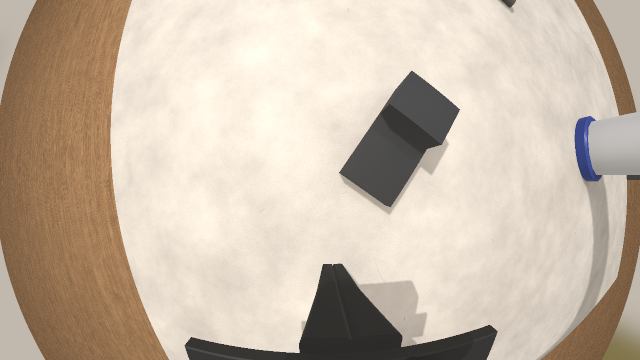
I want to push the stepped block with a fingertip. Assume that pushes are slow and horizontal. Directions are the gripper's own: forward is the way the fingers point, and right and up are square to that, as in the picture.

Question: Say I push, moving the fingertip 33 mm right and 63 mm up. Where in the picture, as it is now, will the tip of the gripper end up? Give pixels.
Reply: (381, 178)

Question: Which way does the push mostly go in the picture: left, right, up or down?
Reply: up

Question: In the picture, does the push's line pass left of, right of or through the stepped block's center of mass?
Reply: Through it

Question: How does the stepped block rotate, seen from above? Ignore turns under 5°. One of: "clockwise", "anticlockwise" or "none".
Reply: none
